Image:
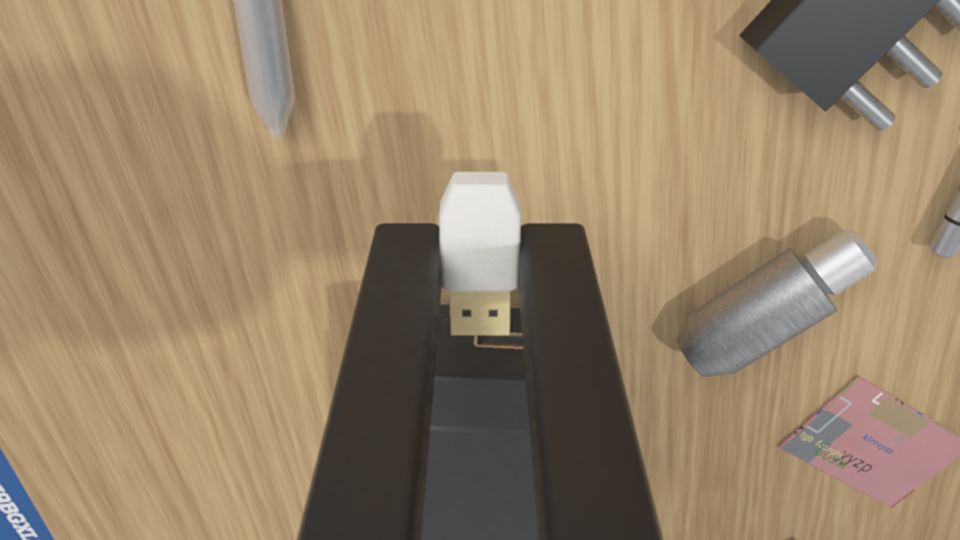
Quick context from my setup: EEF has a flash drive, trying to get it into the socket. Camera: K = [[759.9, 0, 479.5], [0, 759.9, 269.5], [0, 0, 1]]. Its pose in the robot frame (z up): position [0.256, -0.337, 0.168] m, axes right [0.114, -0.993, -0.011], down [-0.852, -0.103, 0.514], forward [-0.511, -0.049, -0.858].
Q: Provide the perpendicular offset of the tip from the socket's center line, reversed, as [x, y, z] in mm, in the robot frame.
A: [0.4, -5.8, -13.0]
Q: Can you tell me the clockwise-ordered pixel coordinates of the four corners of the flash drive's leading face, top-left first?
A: (451, 323), (508, 323), (509, 336), (450, 336)
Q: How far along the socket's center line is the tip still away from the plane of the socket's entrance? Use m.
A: 0.012 m
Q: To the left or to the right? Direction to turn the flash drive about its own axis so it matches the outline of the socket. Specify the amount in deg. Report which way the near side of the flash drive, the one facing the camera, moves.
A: left, 1°
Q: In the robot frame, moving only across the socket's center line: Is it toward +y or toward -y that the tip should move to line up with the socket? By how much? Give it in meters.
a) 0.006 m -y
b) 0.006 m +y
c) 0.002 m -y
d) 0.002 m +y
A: a
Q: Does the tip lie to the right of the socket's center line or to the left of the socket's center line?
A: left
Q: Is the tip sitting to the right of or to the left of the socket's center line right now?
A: left
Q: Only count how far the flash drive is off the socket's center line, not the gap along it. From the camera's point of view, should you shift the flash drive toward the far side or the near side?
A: The far side
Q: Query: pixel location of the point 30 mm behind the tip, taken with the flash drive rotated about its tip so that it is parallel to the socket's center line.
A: (488, 198)
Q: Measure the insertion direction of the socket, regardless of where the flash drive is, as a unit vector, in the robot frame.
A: [-1.00, -0.06, 0.00]
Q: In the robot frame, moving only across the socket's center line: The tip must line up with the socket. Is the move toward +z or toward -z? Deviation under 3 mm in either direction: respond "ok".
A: -z
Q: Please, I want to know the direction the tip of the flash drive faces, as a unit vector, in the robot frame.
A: [-0.99, -0.11, 0.00]
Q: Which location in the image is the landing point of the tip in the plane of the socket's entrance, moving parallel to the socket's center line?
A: (477, 374)
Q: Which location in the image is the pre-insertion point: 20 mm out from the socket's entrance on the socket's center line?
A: (509, 265)
